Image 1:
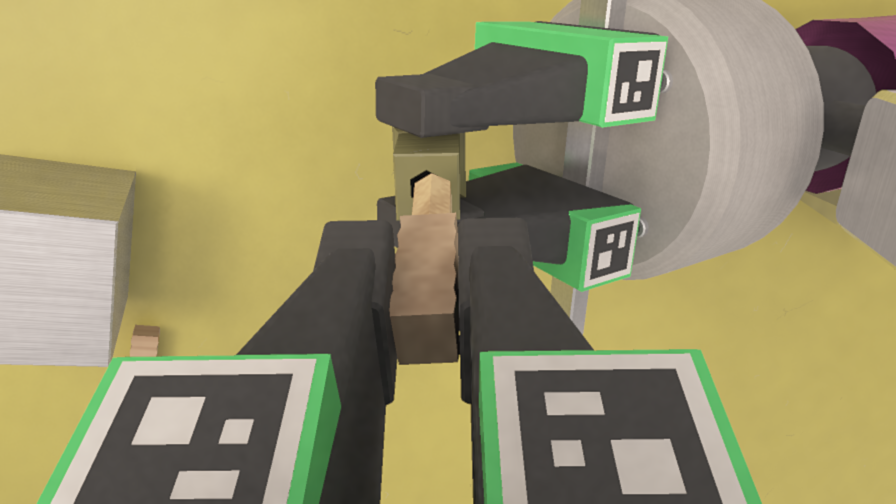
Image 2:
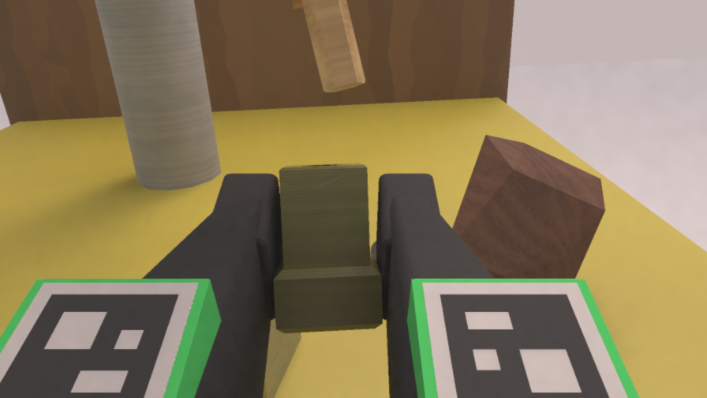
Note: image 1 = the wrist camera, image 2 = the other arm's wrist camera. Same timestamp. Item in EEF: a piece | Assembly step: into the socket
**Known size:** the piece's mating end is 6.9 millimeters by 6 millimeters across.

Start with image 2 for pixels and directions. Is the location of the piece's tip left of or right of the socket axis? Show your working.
Leading end at (344, 87), socket at (323, 165)
Gap along the axis ≈ 12.2 mm
Pushed straight in, it lands at (347, 164)
Its miss has a component of 24.3 px right
Scale that way ≈ 6.16 px/mm
Offset = 24.3 / 6.16 = 3.9 mm
Answer: right
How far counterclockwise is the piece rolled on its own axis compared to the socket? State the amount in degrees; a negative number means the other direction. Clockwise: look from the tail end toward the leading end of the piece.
3
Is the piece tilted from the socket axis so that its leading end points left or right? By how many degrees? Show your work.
Leading end at (344, 87)
10 mm back along its center line: (329, 24)
If it were straight, that would be at (342, 22)
The difference has a component of 12.8 px left
At about 6.38 px/mm, that's 12.8 / 6.38 = 2.0 mm
Its tail end leans asin(2.0 / 10) = 12° that way, so its leading end points right
Answer: right, 12°
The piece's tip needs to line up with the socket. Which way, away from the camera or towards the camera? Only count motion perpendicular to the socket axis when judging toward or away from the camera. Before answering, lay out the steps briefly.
Image 2: leading end at (344, 87), socket at (323, 165)
Image 1: leading end at (433, 190), socket at (426, 188)
Let g be the gap along the axis, d the offset away from image 2's camera, and s the offset to the right in image 2
s ≈ 3.9 mm
In image 2 it looks 12.2 mm out along the axis: 1.0 g + 0.03 d = 12.2
In image 1 it looks 1.2 mm across the axis (right is positive): -0.99 d - 0.12 s = 1.2
Solving: g = 12.3 mm, d = -1.7 mm
Answer: away
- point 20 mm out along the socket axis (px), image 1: (422, 229)
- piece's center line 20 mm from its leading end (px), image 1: (429, 261)
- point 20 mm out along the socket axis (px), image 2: (318, 40)
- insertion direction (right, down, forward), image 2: [0.04, 0.99, 0.10]
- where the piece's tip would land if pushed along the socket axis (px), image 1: (435, 168)
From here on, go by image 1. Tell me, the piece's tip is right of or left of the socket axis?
right
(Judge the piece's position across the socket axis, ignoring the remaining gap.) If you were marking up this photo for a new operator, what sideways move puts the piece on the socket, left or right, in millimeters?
Left, 1.2 mm
